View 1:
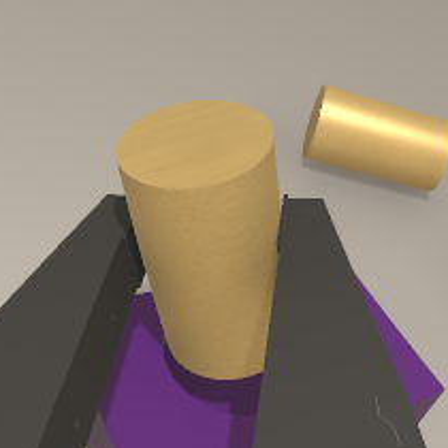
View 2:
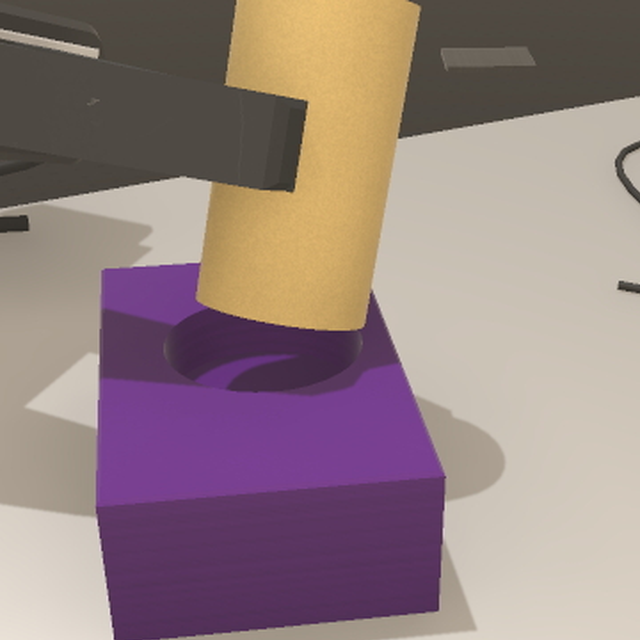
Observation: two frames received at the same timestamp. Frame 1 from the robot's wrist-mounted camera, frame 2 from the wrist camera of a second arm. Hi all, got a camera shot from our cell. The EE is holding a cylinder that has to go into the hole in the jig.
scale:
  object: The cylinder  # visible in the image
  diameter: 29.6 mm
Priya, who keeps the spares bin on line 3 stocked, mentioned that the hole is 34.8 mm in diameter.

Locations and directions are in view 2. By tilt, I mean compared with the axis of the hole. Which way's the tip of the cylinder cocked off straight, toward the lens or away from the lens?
Toward

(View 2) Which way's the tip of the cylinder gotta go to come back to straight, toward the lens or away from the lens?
Away

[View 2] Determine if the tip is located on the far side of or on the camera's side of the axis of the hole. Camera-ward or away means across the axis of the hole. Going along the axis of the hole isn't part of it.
far side

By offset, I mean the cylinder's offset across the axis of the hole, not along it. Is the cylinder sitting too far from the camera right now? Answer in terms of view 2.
Yes

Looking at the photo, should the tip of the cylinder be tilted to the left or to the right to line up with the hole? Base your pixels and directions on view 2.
To the right.

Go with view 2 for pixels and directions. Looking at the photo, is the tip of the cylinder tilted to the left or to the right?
To the left.
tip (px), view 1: (230, 329)
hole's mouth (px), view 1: (236, 352)
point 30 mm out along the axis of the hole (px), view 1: (268, 270)
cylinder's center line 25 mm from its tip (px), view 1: (213, 250)
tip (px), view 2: (280, 310)
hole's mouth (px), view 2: (263, 342)
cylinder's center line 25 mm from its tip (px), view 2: (303, 164)
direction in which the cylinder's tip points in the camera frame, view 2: [-0.17, 0.95, 0.28]
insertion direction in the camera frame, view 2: [0.01, 0.83, 0.56]
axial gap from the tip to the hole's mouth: 5 mm
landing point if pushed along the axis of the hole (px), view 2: (281, 337)
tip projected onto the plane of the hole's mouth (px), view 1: (225, 342)

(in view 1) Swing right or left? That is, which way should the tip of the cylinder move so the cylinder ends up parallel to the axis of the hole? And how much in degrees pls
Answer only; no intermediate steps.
left, 20°

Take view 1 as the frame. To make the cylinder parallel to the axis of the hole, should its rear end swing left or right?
right
